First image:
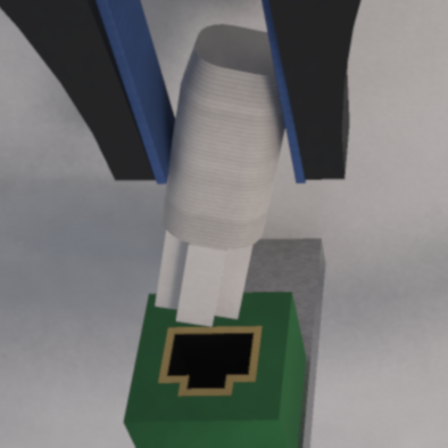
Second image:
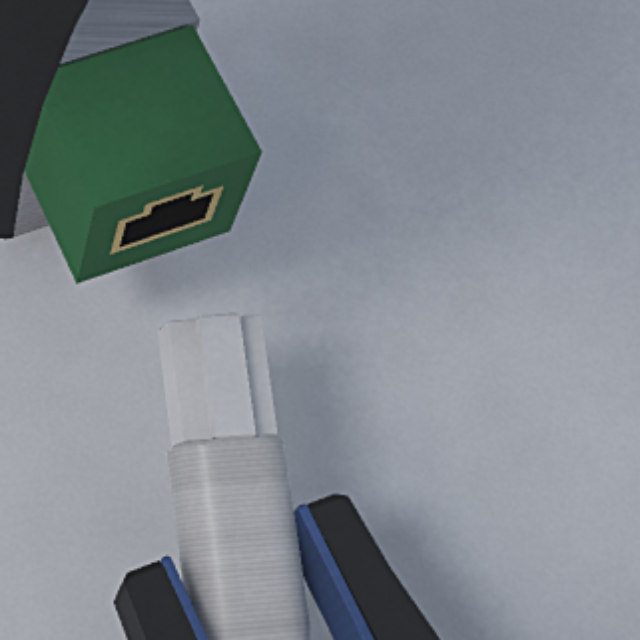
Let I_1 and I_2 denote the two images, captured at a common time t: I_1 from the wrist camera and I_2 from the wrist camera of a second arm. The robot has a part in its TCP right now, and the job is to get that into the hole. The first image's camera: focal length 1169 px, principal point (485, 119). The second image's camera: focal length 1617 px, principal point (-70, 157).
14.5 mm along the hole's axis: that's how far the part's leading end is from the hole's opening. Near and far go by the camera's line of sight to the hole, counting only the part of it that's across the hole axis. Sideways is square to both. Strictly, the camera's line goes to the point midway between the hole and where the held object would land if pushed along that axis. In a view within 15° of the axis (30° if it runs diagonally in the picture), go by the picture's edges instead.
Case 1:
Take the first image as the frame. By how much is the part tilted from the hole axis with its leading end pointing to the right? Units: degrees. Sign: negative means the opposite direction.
-19.3
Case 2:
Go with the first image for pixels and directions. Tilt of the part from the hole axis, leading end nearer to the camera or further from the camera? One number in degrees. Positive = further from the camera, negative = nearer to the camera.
-6.6
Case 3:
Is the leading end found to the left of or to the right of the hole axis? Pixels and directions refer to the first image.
Right
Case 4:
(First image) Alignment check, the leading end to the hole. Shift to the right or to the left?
Left
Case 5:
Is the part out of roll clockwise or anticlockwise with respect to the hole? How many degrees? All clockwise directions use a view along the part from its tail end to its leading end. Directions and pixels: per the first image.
Clockwise, 0.5°
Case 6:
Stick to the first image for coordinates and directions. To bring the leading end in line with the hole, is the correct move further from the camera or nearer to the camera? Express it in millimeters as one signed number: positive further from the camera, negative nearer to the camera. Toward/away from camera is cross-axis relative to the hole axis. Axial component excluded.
-0.5
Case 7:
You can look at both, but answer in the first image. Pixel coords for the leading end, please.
(199, 297)
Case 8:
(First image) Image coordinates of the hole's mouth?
(211, 354)
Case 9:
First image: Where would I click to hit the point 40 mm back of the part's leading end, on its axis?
(240, 70)
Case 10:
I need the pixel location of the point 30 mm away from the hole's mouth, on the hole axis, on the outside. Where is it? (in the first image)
(172, 240)
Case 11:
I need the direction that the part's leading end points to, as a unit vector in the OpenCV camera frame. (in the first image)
[-0.26, 0.79, 0.55]
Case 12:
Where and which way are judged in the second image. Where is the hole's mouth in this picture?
(166, 220)
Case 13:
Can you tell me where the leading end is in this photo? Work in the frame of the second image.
(208, 322)
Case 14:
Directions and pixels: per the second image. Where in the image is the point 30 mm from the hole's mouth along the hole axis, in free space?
(270, 428)
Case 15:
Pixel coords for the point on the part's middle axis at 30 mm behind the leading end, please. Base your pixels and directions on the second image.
(240, 567)
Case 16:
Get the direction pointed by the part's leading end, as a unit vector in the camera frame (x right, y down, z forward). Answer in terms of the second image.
[-0.08, -0.96, 0.27]
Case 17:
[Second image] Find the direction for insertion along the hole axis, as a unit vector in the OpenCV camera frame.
[-0.35, -0.82, 0.45]
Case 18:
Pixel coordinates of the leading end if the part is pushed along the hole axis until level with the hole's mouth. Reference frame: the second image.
(159, 225)
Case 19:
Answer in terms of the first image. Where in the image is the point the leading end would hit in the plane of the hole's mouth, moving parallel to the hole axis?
(216, 349)
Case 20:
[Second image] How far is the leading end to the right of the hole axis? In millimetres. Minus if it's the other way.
-1.0
